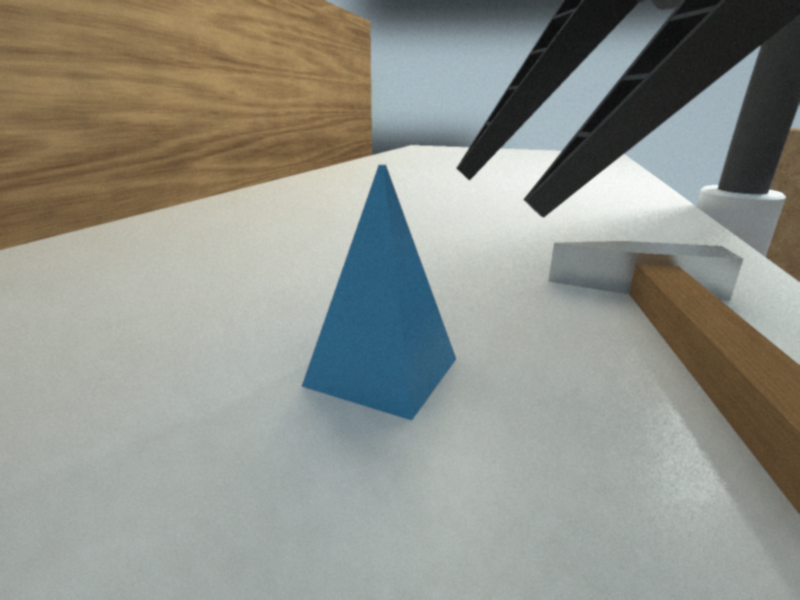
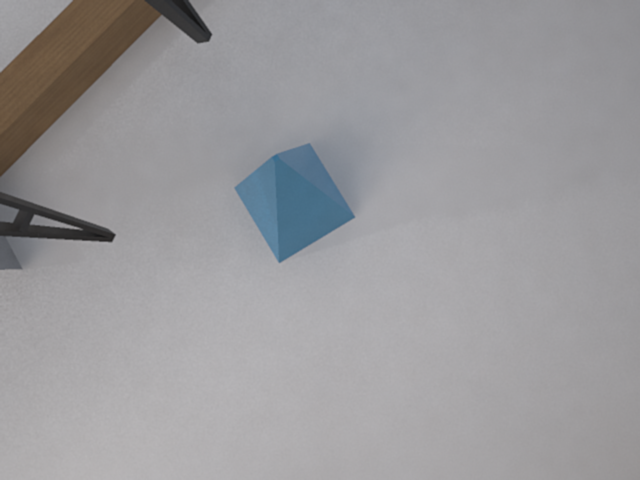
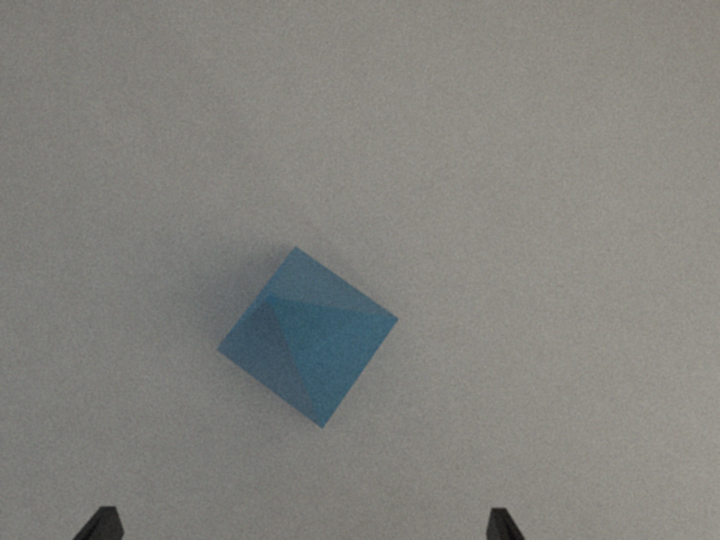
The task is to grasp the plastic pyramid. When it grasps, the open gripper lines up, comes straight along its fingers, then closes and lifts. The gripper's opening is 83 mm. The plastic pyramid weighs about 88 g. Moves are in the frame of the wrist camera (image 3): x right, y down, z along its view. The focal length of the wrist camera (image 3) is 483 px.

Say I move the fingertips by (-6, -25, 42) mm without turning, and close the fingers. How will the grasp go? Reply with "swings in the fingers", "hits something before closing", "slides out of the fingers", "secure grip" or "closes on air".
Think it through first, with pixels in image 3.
Open fingertips: (167, 370) and (433, 372)
Their height above the table: 48 mm
Way in: clear.
The fingers overlap it by 6 mm from their tips.
They meet a corner or a slope.
That's too steep for friction to hold.
Answer: slides out of the fingers
